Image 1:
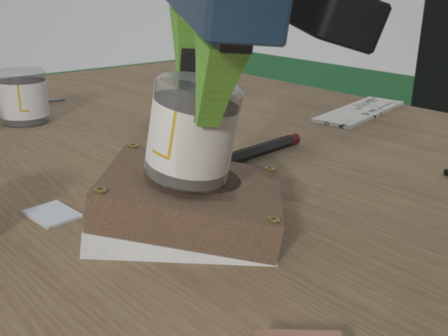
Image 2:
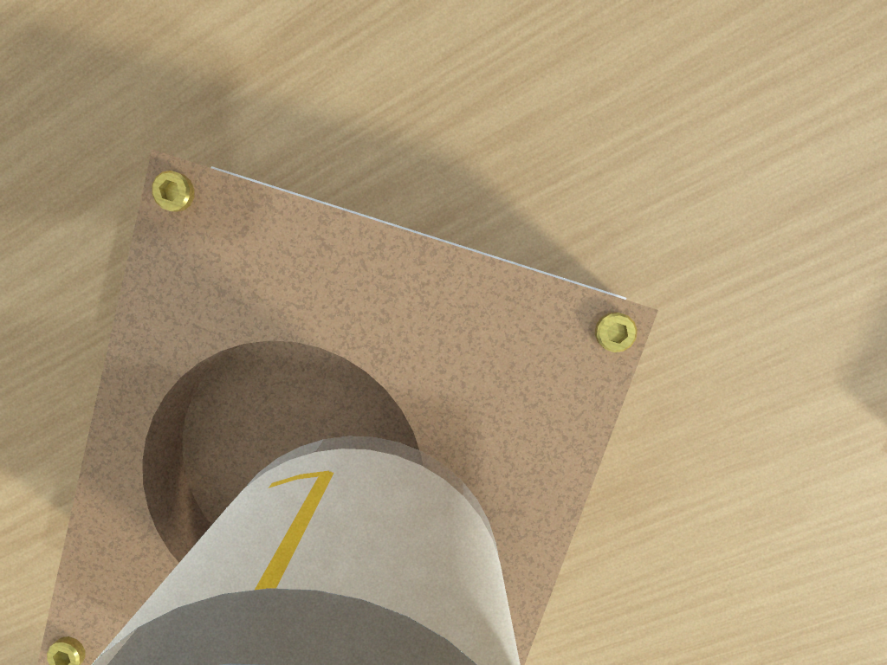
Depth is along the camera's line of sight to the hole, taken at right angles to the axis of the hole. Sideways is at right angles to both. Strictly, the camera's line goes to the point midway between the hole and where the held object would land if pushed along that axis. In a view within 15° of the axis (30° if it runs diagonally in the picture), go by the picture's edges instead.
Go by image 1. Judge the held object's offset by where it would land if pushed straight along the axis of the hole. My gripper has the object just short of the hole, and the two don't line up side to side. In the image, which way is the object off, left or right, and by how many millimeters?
Left, 8 mm
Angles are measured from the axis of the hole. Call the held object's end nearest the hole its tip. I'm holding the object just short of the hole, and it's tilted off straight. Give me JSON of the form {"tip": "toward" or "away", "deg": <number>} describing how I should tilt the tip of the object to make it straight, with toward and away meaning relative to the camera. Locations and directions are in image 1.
{"tip": "toward", "deg": 3}
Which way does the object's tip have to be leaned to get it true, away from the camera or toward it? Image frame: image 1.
Toward
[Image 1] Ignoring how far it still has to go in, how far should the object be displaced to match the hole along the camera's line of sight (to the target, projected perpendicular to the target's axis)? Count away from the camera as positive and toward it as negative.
+17 mm
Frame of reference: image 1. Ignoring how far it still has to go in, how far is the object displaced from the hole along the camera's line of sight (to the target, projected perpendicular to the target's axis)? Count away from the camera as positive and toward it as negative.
-17 mm
